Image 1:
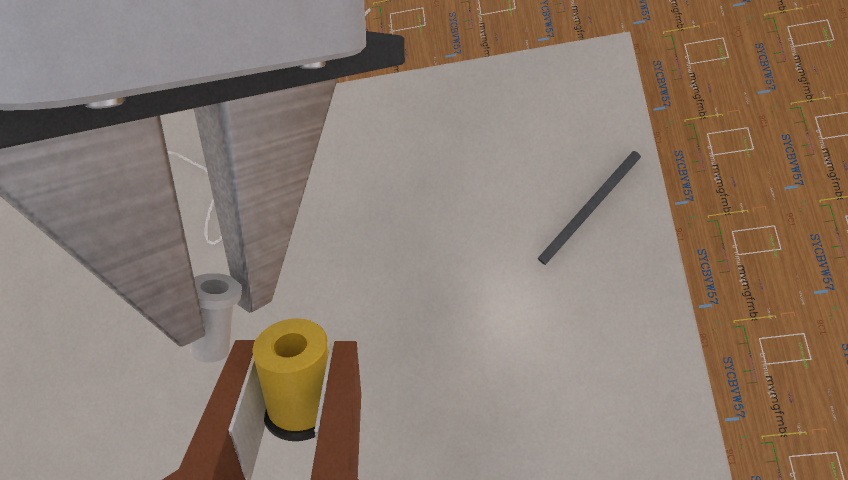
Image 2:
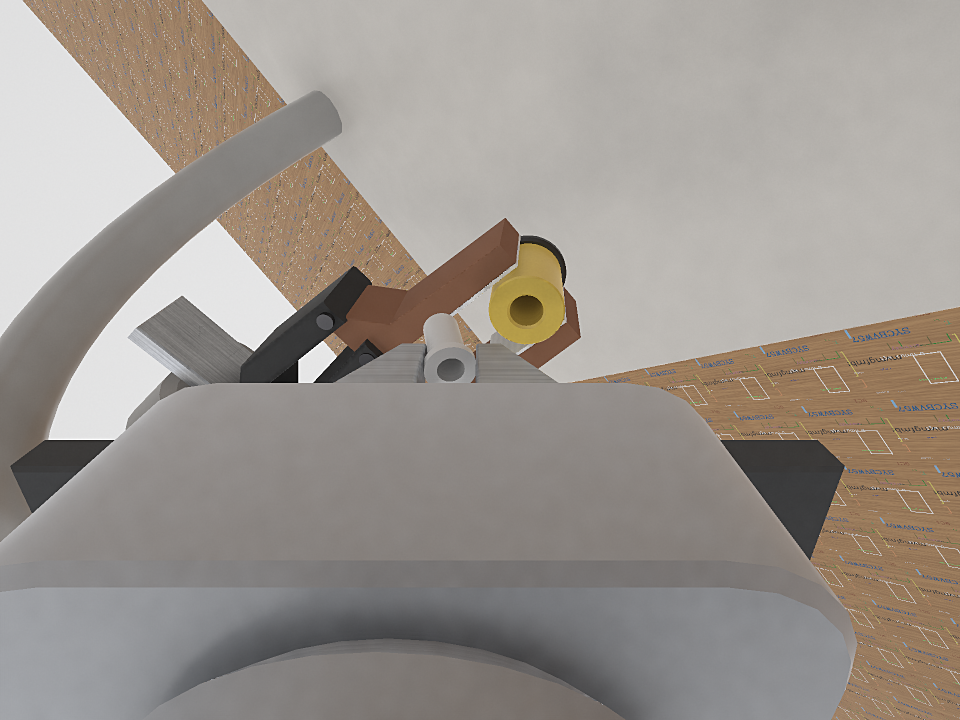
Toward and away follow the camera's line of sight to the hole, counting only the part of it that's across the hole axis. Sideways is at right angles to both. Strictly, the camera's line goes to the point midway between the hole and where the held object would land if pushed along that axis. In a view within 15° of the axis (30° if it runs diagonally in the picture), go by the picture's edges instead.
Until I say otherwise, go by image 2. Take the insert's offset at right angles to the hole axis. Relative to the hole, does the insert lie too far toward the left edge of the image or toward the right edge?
It lies too far toward the left edge.

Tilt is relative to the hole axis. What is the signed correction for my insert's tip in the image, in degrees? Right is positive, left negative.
16°

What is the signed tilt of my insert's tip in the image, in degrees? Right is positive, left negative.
-16°

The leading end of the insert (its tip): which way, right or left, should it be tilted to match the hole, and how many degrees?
Right, 16°
